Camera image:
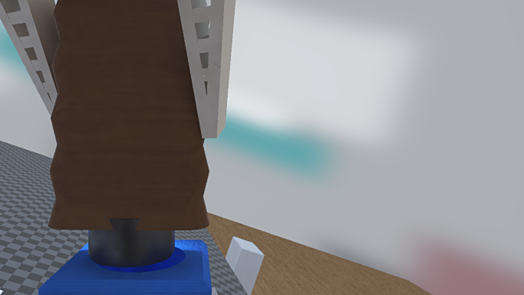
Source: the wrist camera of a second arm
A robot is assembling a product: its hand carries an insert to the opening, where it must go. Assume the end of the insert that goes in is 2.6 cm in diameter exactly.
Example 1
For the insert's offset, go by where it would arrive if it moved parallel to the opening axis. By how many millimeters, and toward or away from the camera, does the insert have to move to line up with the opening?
2.8 mm away from the camera.

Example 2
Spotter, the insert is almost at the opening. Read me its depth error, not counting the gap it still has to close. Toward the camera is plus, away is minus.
+2.8 mm

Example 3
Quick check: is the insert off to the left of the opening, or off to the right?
It's off to the left.
